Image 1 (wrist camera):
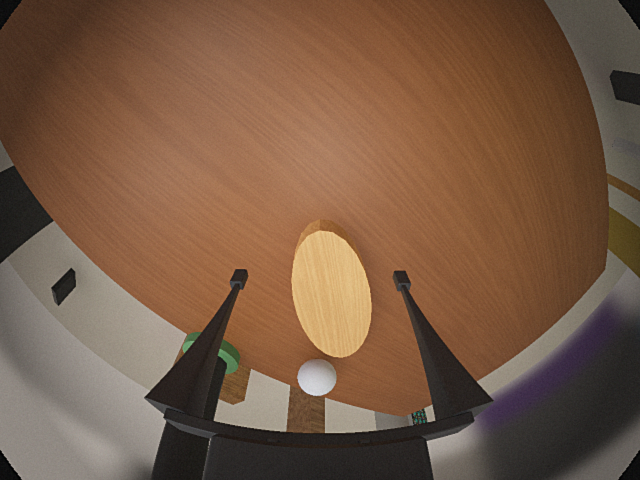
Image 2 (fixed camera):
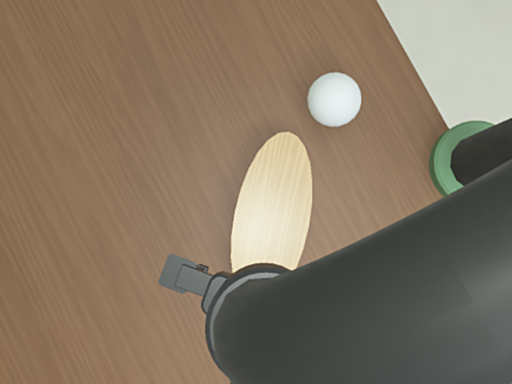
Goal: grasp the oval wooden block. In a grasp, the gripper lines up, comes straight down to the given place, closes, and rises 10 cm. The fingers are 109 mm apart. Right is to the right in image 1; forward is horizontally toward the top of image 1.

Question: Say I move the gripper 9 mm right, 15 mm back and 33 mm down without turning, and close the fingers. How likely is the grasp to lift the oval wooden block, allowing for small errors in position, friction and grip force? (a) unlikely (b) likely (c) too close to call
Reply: b
